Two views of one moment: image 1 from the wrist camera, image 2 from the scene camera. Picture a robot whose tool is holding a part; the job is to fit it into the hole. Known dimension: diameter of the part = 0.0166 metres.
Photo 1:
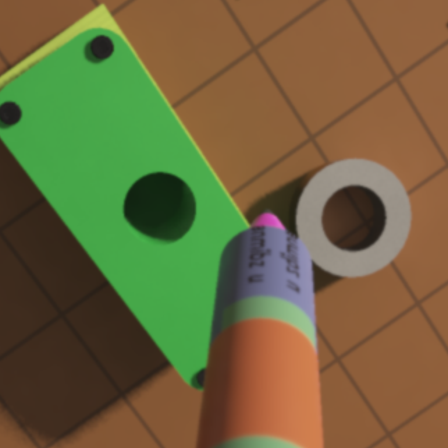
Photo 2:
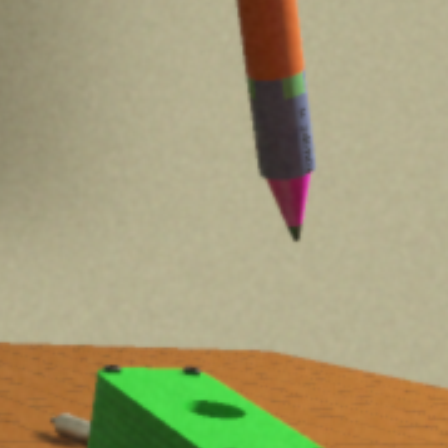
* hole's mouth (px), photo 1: (160, 209)
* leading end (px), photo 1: (266, 212)
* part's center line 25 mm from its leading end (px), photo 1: (264, 274)
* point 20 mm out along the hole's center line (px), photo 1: (169, 223)
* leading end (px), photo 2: (296, 240)
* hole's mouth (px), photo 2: (214, 409)
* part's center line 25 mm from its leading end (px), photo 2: (286, 160)
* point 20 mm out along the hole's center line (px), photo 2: (223, 343)
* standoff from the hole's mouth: 5.18 cm
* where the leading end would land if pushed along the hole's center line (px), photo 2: (271, 412)
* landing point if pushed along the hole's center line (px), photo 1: (221, 176)

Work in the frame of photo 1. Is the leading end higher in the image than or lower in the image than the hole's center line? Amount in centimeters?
0.78 cm higher

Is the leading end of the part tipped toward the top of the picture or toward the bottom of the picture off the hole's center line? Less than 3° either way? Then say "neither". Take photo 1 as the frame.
up

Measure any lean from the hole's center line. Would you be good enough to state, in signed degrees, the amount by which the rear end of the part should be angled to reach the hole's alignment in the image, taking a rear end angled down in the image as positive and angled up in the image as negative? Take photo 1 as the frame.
-15°

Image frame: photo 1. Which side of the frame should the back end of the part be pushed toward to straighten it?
Right

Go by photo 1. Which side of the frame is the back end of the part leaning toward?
Left

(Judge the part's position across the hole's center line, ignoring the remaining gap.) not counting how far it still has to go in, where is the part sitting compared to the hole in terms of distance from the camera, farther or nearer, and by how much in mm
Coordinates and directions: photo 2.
farther, 6.4 mm

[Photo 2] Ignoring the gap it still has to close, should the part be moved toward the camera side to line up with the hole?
Yes
